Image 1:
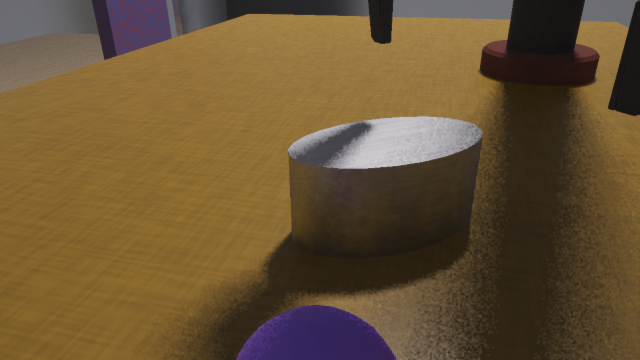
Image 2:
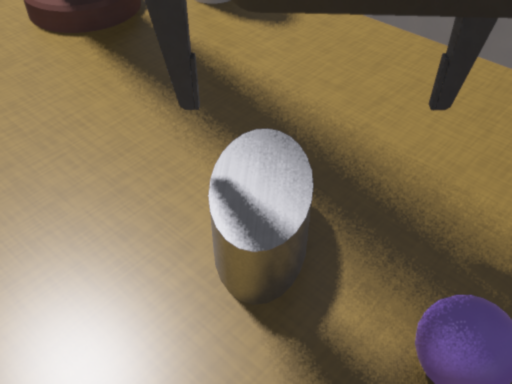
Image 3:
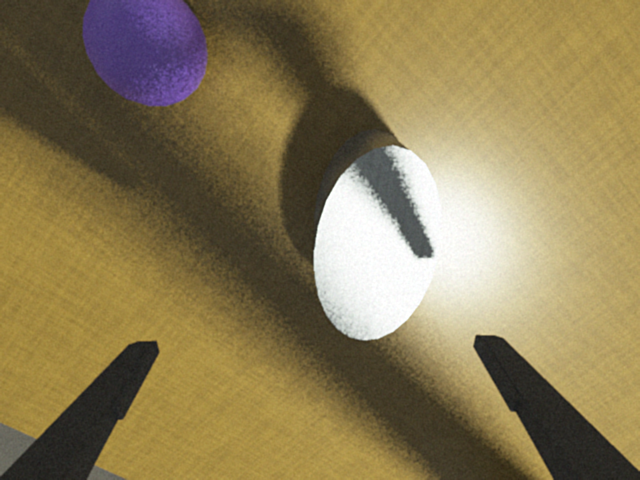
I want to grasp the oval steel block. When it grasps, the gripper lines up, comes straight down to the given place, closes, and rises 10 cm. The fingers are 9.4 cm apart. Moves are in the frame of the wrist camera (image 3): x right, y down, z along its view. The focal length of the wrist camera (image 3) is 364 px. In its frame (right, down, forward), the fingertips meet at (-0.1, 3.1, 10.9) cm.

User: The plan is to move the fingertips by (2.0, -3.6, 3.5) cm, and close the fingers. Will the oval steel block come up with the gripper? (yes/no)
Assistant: yes
